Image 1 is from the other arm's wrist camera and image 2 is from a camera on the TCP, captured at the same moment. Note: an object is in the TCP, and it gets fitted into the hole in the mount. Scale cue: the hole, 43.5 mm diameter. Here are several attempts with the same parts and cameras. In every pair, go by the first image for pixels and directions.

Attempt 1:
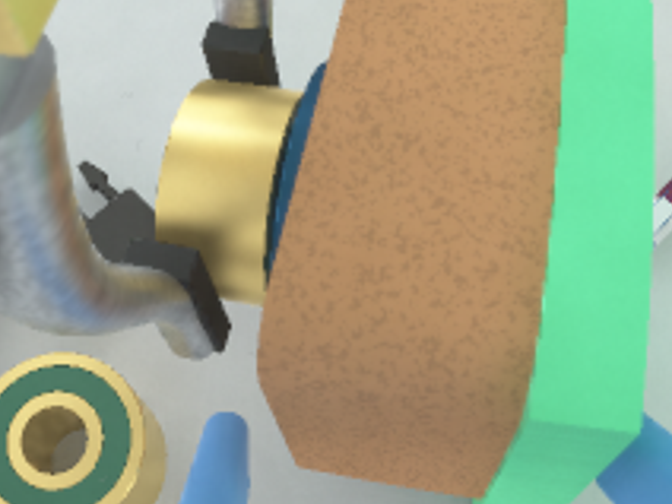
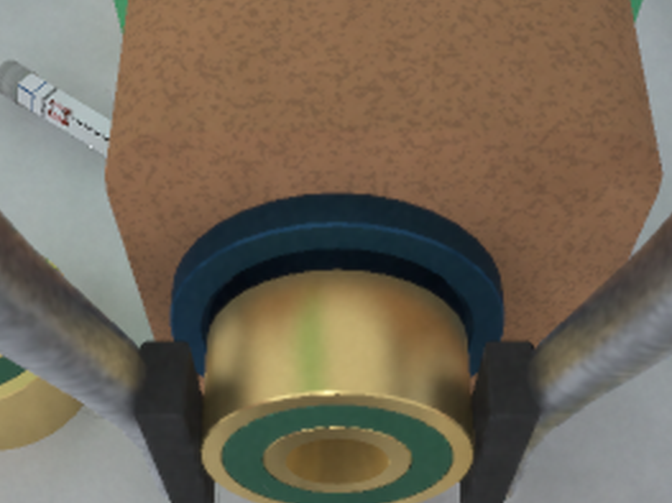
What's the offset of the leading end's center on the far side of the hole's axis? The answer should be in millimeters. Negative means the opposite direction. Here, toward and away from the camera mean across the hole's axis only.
0
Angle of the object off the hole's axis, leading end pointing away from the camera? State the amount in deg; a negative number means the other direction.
0
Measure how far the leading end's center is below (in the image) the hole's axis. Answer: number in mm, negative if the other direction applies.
0
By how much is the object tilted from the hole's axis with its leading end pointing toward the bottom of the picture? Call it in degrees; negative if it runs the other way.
0
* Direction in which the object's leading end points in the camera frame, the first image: [0.97, 0.14, -0.20]

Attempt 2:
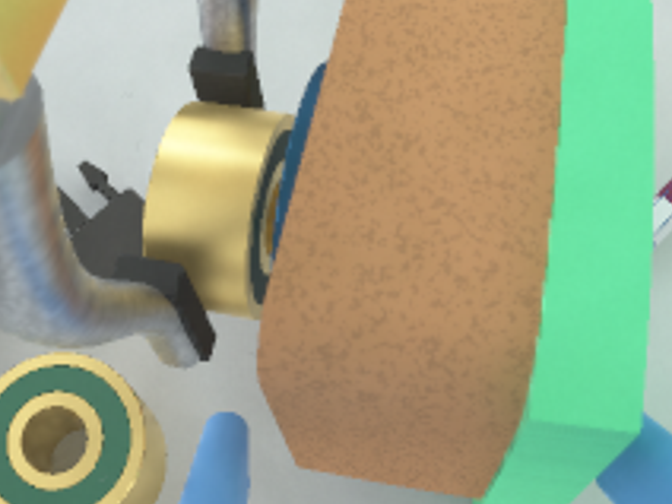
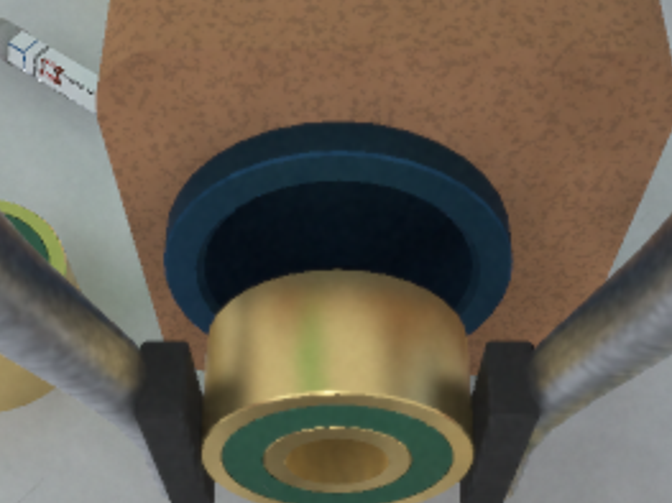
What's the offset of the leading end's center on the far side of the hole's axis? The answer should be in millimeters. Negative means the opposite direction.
8
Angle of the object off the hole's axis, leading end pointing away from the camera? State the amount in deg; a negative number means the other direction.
0
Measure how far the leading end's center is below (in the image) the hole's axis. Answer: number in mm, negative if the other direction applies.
4
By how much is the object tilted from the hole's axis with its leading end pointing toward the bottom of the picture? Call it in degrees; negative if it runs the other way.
0
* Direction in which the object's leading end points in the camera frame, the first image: [0.97, 0.14, -0.20]

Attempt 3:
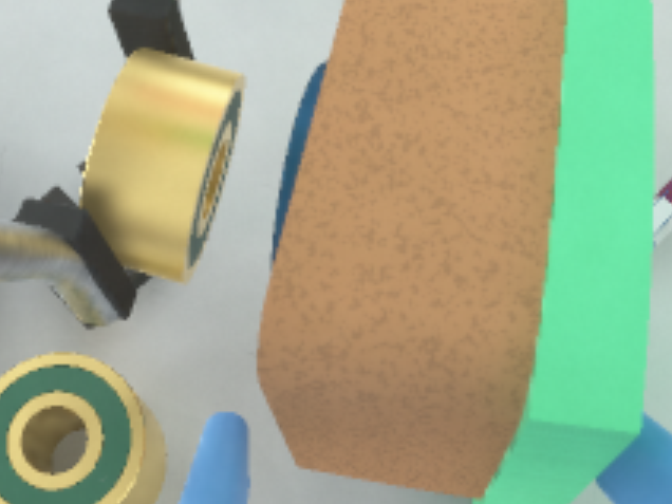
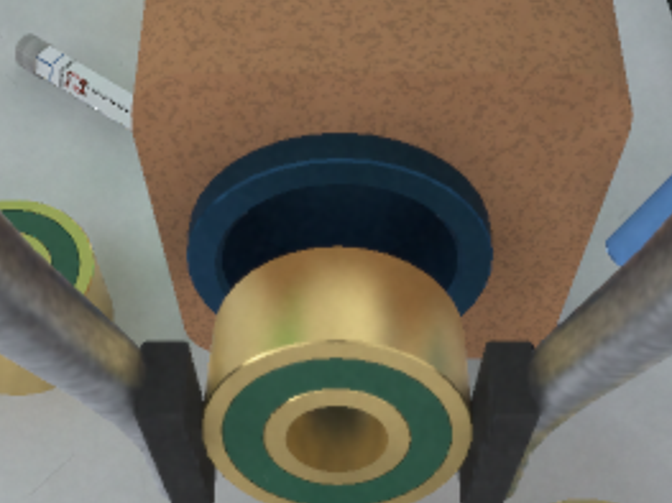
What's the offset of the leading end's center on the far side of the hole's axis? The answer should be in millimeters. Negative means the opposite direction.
-3
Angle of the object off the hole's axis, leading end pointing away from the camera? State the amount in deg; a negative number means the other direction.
11
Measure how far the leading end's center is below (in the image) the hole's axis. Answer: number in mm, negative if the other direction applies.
-2
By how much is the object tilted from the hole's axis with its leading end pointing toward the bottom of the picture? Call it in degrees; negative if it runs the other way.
7
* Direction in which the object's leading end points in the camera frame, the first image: [0.96, 0.26, -0.03]

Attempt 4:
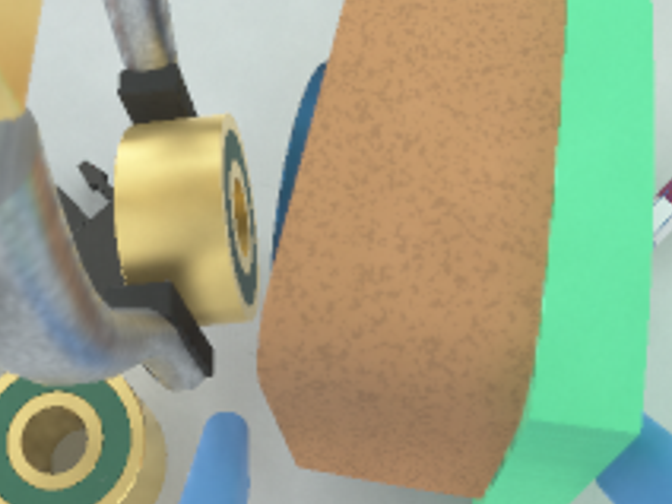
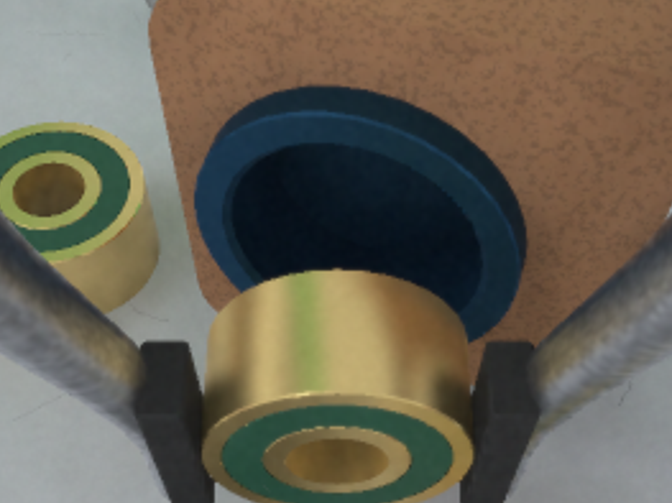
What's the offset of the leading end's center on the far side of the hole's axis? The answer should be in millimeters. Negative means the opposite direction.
6
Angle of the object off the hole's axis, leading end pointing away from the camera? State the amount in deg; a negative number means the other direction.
6
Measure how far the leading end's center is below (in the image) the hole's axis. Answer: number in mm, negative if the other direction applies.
5
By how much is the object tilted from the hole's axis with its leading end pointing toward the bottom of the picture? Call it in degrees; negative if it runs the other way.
-15
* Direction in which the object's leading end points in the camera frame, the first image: [0.99, -0.12, -0.08]

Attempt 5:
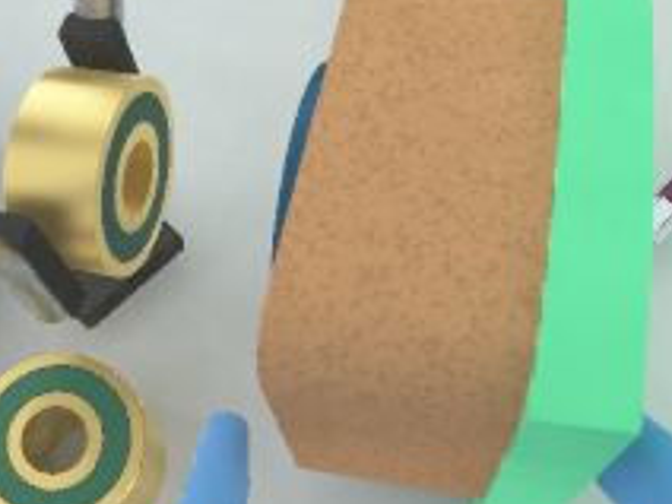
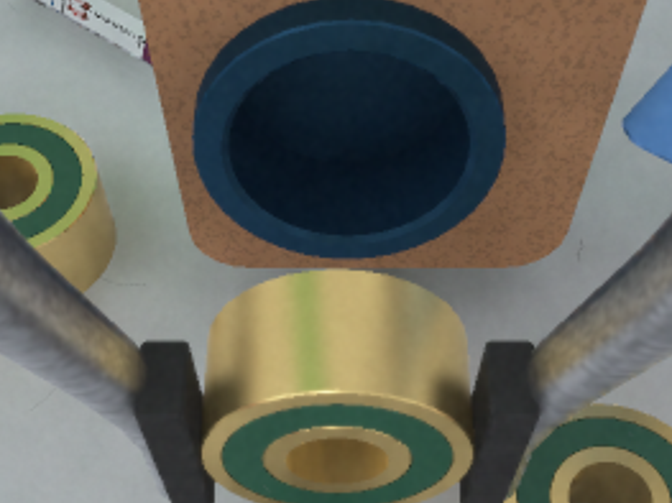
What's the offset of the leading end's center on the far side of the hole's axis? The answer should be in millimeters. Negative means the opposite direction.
5
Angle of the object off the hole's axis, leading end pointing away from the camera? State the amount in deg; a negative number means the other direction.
0
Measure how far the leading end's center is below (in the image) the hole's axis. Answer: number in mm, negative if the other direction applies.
0
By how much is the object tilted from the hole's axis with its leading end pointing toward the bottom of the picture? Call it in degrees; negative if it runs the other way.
0
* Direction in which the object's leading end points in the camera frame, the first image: [0.97, 0.14, -0.20]
